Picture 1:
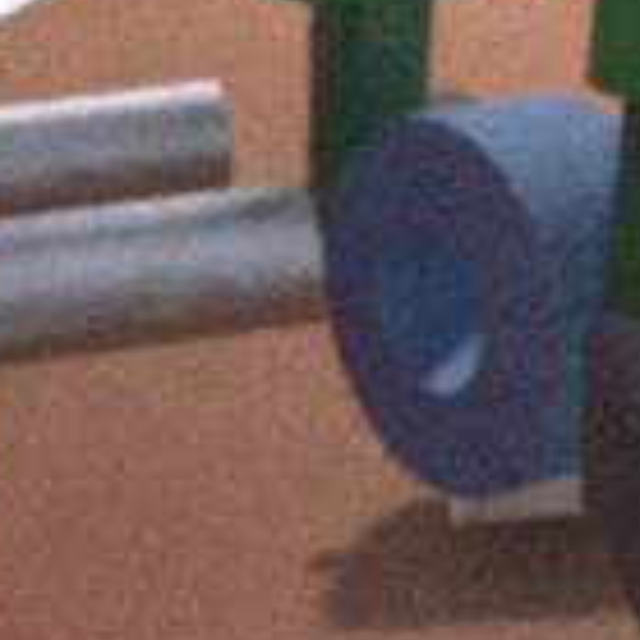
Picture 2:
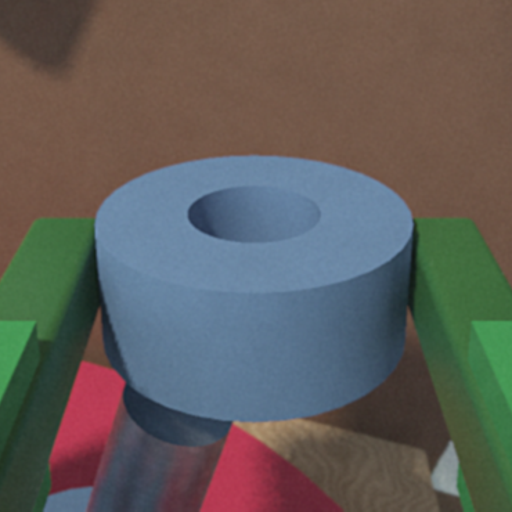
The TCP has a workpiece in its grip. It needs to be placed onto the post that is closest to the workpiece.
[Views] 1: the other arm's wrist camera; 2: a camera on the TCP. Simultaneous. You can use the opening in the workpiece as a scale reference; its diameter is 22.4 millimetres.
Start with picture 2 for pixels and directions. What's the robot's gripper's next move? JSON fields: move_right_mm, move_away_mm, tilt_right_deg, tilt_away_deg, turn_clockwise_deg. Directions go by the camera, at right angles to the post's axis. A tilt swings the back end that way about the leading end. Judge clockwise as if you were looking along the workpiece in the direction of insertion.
{"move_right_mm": -7.8, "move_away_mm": -8.5, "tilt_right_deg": 17, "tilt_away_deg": 0, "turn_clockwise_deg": 0}

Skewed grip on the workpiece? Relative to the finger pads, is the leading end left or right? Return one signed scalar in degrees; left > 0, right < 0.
0.0
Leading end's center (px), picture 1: (428, 311)
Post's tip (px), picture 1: (304, 253)
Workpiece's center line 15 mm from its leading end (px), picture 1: (519, 290)
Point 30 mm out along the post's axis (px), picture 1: (517, 224)
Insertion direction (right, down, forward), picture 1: [-0.99, 0.14, -0.06]
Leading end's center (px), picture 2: (254, 324)
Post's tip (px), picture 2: (179, 402)
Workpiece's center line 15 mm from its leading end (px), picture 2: (254, 248)
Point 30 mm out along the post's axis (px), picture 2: (227, 258)
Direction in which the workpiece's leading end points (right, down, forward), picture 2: [0.00, 0.95, 0.31]
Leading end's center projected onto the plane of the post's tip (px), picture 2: (231, 388)
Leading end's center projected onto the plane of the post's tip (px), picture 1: (323, 325)
